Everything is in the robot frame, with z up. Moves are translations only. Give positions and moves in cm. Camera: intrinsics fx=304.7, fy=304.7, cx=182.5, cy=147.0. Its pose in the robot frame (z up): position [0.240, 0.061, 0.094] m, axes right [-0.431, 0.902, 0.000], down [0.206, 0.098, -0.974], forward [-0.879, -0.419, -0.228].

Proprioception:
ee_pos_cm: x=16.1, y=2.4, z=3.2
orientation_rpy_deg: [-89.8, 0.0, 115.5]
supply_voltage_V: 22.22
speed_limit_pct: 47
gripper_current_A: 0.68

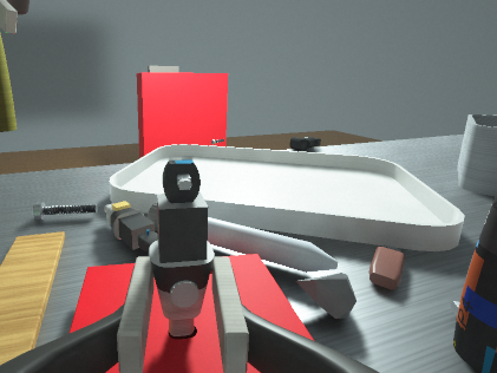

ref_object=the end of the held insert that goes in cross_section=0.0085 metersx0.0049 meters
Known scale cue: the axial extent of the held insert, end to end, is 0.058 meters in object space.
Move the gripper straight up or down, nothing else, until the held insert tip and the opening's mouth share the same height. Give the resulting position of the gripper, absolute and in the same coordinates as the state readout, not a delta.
x=16.1, y=2.4, z=3.2
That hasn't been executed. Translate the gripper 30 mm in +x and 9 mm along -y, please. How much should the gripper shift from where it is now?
x=3.0, y=-0.9, z=0.0
